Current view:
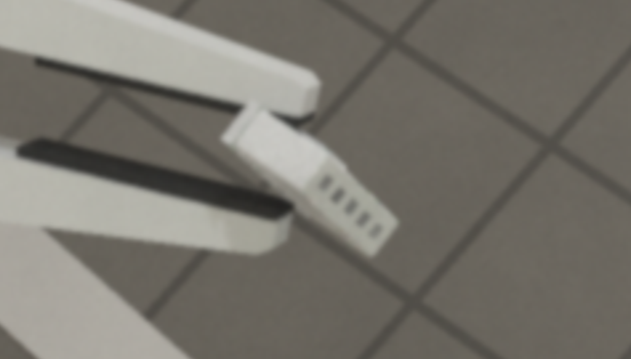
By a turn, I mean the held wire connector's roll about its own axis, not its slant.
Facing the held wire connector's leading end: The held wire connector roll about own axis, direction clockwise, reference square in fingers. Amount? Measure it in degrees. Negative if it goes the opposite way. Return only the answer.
27

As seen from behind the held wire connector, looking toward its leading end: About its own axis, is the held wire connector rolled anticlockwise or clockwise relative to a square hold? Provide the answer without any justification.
anticlockwise
